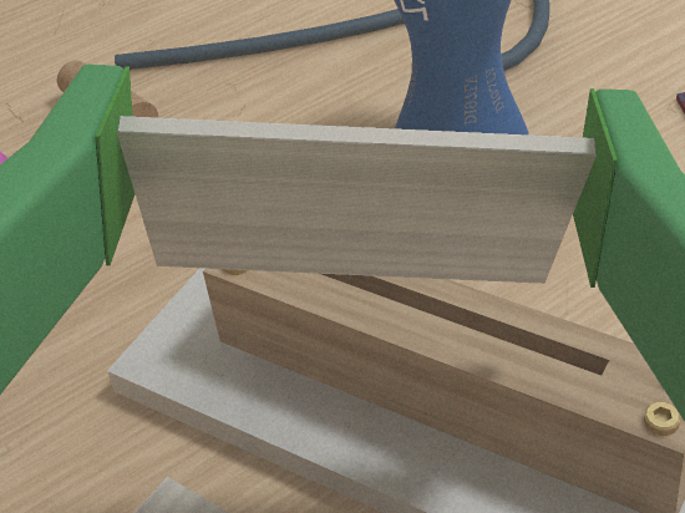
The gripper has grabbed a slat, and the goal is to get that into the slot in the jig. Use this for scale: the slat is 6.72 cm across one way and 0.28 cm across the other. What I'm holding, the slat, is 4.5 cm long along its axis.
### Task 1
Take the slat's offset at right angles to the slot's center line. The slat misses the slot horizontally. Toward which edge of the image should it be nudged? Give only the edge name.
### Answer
right

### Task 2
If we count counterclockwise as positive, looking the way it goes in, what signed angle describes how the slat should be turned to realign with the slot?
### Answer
-27.3°

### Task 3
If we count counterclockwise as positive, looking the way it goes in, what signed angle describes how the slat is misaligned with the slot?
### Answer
27.3°

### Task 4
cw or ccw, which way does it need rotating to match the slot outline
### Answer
cw

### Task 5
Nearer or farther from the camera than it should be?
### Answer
nearer

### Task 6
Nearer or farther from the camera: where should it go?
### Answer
farther

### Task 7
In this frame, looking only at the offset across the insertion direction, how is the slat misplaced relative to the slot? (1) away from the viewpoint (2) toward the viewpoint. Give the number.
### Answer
2

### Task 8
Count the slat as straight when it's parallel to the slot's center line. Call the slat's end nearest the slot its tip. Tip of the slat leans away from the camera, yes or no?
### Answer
Yes

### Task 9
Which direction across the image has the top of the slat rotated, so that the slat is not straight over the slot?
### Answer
Right

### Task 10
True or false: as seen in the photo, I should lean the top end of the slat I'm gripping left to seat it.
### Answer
True
